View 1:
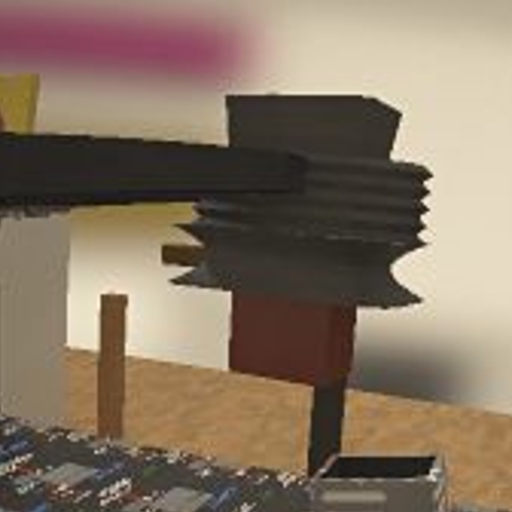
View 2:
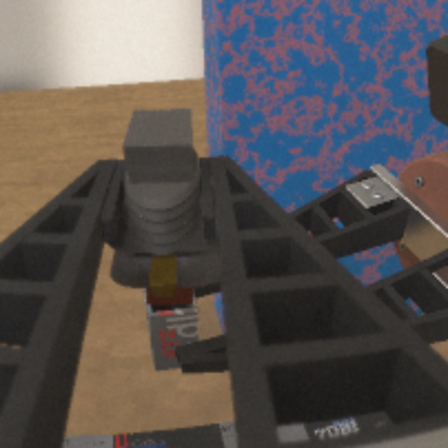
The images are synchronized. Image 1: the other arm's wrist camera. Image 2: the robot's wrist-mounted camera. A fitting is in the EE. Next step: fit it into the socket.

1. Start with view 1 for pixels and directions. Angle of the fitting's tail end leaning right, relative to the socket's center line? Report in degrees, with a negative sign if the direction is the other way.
9

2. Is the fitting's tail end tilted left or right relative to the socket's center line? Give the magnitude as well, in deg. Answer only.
right, 9°

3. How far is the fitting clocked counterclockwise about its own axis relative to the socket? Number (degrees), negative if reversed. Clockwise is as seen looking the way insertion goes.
-8

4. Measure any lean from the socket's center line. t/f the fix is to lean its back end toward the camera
false

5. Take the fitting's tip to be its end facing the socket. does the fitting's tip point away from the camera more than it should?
yes

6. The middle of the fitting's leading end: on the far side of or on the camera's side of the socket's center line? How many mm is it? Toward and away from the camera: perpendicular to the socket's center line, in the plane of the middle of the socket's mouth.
far side, 4 mm

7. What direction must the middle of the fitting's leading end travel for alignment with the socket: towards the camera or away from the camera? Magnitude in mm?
towards, 4 mm

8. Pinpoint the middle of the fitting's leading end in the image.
[290, 373]

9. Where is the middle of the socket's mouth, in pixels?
[379, 466]

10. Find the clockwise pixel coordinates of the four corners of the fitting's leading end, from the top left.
[230, 371], [262, 361], [348, 375], [321, 387]

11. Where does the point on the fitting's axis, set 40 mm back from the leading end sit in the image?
[311, 137]

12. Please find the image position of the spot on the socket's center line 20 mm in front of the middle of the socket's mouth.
[371, 350]

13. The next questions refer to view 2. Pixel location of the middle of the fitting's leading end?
[170, 285]

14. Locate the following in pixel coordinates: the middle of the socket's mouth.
[168, 288]

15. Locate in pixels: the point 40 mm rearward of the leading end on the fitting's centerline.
[161, 149]

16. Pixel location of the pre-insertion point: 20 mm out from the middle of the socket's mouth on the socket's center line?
[164, 241]

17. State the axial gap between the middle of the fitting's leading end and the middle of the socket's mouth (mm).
17 mm

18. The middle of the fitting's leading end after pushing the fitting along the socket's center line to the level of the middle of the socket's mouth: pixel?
[173, 323]

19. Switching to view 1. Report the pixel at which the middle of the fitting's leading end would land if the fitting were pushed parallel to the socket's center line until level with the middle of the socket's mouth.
[299, 467]
